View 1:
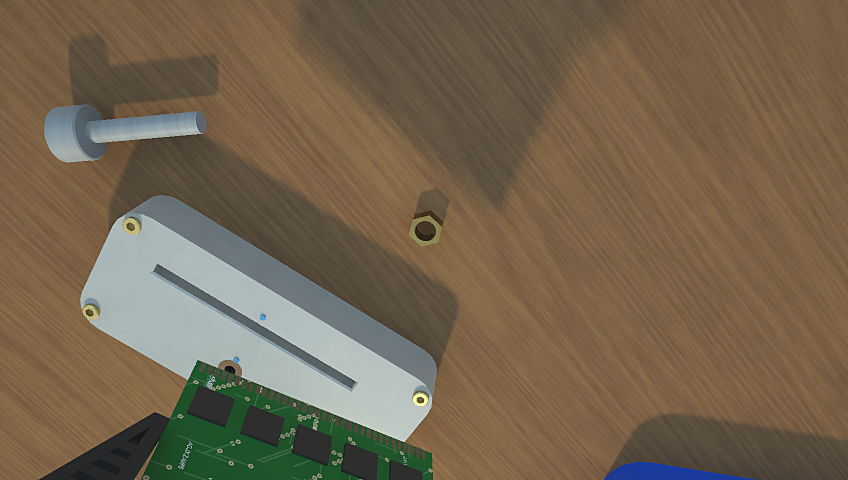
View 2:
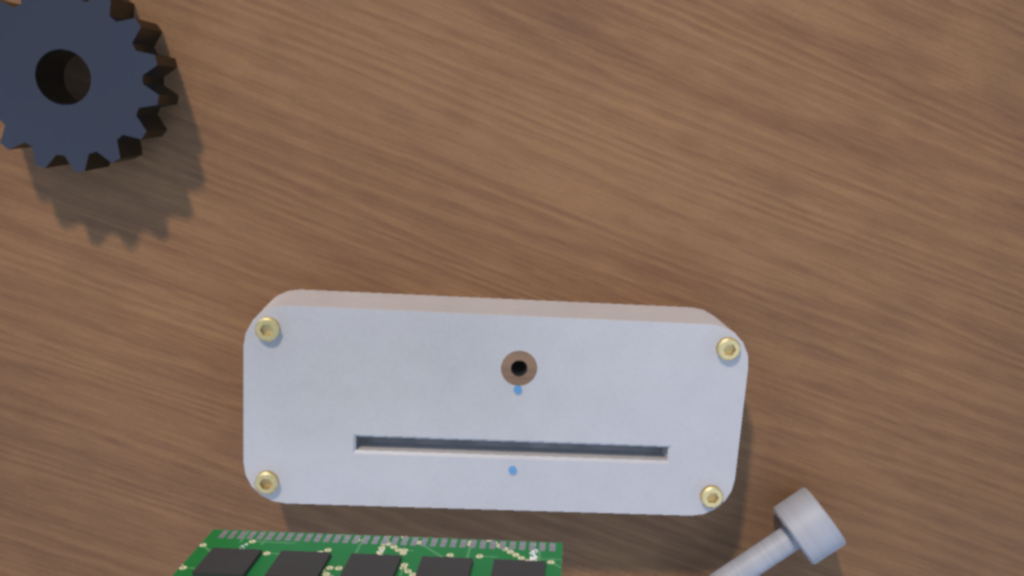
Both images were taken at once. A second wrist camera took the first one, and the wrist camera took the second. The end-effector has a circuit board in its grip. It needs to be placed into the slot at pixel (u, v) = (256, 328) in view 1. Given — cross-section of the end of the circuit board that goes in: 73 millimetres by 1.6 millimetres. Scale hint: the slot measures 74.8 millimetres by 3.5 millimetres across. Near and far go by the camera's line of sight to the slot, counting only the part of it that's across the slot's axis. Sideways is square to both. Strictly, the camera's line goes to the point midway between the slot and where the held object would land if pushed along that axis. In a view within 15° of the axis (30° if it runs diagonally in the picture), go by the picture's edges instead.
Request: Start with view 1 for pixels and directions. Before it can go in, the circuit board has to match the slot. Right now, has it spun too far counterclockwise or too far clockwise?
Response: counterclockwise
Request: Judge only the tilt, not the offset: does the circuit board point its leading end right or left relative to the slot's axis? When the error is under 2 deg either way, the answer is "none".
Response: left
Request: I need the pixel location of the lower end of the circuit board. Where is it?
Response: (319, 410)
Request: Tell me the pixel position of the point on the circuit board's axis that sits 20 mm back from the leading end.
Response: (309, 463)
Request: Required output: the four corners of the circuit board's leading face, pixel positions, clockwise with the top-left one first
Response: (203, 361), (427, 450), (425, 454), (201, 365)
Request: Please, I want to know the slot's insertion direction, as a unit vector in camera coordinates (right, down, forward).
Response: [0.11, -0.39, 0.91]
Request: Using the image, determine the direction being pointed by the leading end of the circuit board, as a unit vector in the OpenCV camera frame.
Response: [-0.02, -0.46, 0.89]
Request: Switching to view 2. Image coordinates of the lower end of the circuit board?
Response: (385, 539)
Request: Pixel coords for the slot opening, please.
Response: (513, 449)
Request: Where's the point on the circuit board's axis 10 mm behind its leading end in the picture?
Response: (374, 562)
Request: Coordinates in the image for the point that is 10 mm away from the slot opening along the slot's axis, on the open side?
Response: (516, 466)
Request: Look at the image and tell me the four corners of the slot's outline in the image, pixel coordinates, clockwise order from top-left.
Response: (355, 437), (669, 448), (667, 461), (355, 450)
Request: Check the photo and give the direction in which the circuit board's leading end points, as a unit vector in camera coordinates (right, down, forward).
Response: [0.09, -0.20, 0.98]
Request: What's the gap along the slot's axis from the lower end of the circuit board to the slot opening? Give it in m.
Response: 0.0298 m
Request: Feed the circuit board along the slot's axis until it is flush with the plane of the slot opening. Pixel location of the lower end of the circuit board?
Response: (394, 480)
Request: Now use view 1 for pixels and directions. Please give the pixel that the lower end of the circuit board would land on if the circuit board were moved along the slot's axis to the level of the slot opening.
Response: (342, 353)
